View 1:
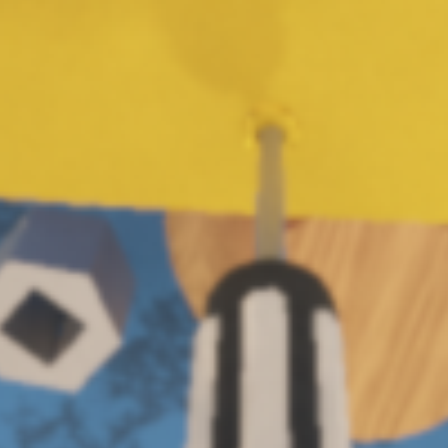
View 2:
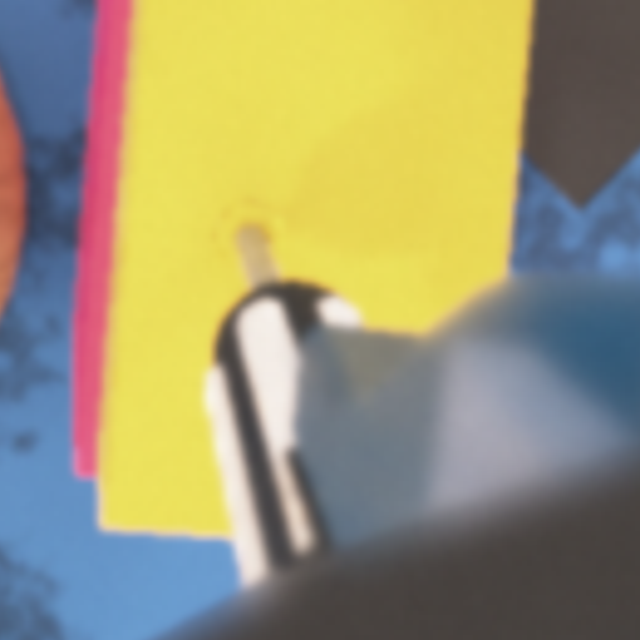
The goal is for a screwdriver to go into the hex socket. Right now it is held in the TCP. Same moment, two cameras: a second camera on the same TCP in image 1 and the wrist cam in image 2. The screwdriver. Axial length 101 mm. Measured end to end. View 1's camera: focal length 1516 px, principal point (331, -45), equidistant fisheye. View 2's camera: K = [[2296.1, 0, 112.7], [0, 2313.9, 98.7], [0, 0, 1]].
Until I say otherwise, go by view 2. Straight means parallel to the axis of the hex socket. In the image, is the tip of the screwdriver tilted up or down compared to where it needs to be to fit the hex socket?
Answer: up
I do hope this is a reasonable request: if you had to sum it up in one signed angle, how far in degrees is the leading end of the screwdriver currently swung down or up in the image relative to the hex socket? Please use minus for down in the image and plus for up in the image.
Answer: +3.2°
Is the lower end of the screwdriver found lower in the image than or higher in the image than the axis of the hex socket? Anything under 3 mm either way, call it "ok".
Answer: ok
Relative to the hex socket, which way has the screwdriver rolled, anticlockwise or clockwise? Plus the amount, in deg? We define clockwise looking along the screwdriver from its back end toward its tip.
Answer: Can't tell exactly from this view: somewhere between 16.0 degrees clockwise and 20.0 degrees anticlockwise. A closer look or another angle would help.
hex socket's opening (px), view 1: (270, 134)
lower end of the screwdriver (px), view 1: (270, 135)
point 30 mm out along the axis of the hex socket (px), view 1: (252, 253)
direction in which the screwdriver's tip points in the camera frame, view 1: [-0.04, -0.29, 0.96]
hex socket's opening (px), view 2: (250, 238)
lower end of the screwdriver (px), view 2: (250, 239)
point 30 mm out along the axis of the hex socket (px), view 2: (280, 297)
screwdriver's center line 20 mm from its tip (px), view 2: (267, 290)
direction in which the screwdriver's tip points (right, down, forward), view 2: [-0.02, -0.16, 0.99]
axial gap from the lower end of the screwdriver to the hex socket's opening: 0.0002 m
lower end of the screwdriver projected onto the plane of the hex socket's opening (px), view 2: (249, 239)
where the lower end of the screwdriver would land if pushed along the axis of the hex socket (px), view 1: (270, 134)
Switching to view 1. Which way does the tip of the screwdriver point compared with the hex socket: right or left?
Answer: Left
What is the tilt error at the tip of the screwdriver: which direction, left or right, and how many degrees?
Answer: Left, 3.2°
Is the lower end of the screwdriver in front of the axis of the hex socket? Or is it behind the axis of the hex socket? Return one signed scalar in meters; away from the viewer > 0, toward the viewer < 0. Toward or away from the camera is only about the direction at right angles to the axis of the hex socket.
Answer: +0.0001
